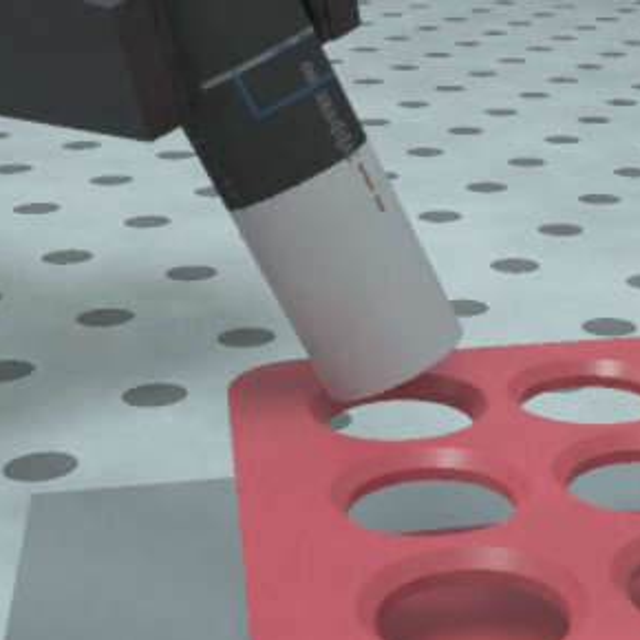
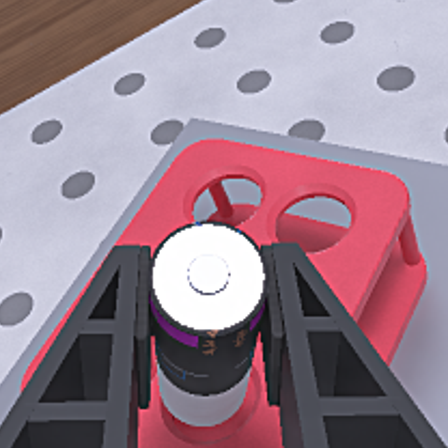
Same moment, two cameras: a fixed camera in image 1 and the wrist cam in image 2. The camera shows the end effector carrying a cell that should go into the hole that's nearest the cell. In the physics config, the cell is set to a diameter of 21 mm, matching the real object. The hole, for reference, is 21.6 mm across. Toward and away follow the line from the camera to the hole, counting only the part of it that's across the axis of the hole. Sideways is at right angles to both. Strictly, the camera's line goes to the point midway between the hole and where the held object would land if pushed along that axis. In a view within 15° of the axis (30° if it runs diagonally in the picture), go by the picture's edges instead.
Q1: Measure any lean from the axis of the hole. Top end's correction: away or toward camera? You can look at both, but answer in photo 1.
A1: toward
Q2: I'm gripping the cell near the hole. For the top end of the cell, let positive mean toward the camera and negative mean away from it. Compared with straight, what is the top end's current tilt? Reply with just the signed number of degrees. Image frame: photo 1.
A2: -3
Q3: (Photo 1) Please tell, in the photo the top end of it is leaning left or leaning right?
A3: left
